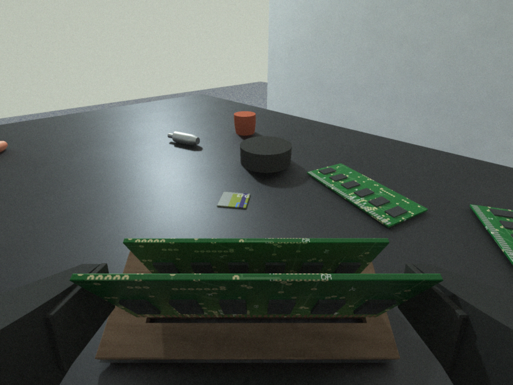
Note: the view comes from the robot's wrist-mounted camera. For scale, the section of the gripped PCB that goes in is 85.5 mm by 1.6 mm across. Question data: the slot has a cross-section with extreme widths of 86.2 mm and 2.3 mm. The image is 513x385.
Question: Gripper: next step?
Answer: It's lined up and straight, so push it straight in.

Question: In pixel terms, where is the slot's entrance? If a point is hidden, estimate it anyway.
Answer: (256, 319)

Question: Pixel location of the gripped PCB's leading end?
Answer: (256, 314)

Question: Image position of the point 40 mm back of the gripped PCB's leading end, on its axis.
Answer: (256, 277)

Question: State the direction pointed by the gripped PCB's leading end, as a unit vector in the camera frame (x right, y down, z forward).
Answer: [0.00, 0.61, 0.80]

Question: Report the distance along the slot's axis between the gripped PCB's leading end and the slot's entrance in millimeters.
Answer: Can't tell exactly from nearly end-on: about 0 to 12 mm. A look from the side would settle it.

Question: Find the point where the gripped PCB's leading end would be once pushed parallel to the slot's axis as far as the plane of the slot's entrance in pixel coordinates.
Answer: (256, 320)

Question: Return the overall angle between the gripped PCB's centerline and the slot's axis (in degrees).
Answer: 0°
